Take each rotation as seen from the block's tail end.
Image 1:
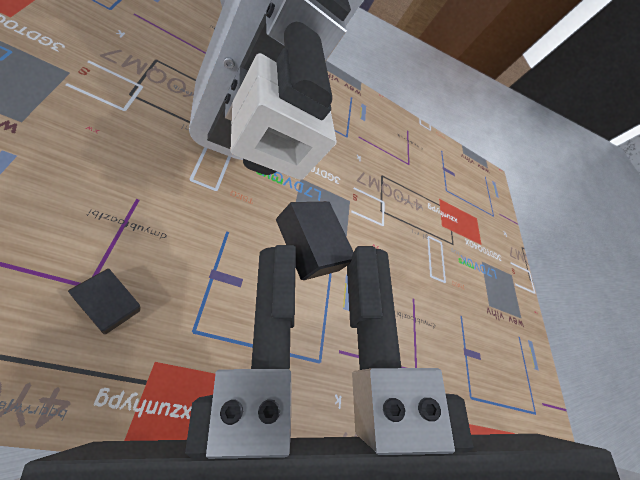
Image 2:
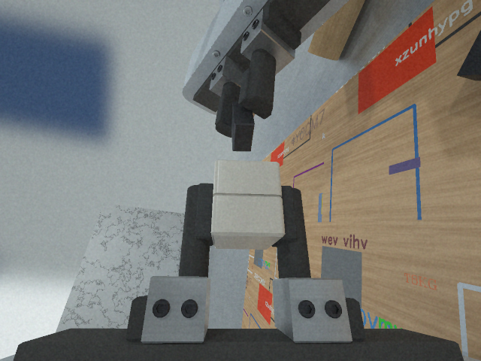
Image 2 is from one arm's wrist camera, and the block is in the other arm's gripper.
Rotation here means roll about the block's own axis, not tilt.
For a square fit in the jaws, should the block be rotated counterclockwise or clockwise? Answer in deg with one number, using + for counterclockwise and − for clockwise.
+34
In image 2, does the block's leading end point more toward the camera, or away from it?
Toward
